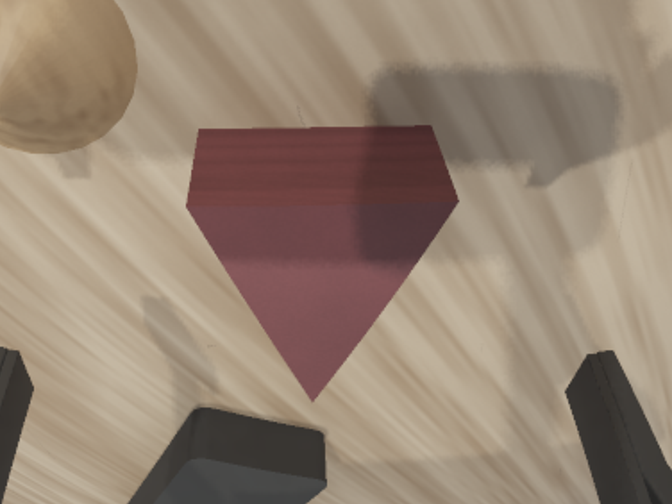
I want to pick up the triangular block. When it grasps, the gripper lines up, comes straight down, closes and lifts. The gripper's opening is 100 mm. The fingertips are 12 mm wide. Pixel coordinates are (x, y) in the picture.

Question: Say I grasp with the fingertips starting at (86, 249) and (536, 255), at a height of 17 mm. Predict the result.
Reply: It's held firmly, and lifts cleanly.
